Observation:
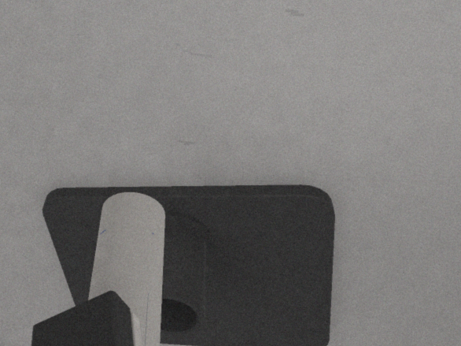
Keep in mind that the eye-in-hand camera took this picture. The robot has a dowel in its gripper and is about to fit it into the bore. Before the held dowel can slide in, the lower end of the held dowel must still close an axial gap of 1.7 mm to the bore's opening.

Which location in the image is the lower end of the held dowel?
[133, 213]

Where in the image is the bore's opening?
[168, 317]

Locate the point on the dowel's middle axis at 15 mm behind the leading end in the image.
[127, 276]

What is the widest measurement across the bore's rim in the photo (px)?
57 px

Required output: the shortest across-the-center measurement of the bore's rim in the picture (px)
32 px

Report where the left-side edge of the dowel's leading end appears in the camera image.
[102, 209]

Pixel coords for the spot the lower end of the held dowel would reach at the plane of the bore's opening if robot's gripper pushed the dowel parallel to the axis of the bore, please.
[134, 207]

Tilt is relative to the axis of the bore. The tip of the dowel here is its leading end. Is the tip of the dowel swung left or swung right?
It's swung left.

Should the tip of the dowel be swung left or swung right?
It should be swung right.

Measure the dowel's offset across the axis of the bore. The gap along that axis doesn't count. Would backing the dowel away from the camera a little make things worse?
No

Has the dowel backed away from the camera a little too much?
No
